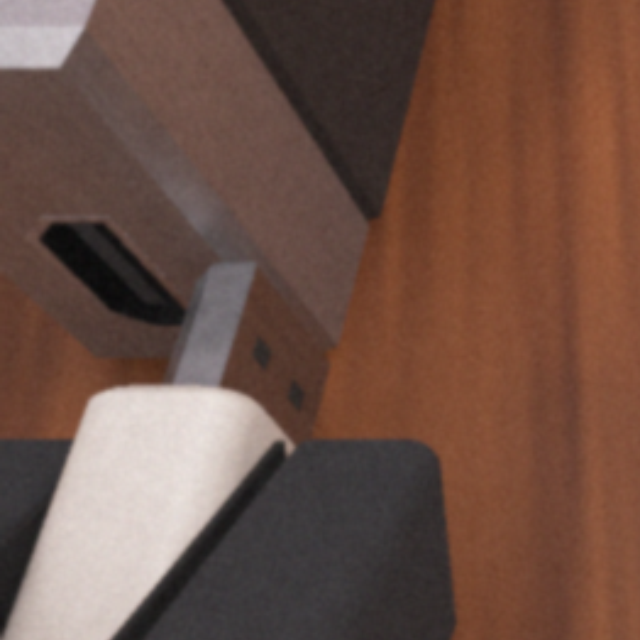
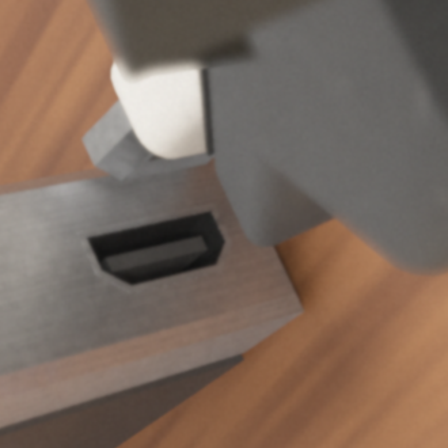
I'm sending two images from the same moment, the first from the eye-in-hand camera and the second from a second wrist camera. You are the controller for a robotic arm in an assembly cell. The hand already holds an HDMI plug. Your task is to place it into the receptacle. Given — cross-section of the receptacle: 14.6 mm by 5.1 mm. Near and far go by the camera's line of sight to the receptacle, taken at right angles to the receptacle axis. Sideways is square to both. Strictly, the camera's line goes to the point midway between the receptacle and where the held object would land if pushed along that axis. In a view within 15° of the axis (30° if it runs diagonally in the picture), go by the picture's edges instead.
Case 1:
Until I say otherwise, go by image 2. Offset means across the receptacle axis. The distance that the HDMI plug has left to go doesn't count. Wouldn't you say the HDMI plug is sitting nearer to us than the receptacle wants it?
No
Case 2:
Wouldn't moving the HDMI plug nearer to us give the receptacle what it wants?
Yes
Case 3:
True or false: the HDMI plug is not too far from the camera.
False
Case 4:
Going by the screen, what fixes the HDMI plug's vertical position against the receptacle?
Bring it lower
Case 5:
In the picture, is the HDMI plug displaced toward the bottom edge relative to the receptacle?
No
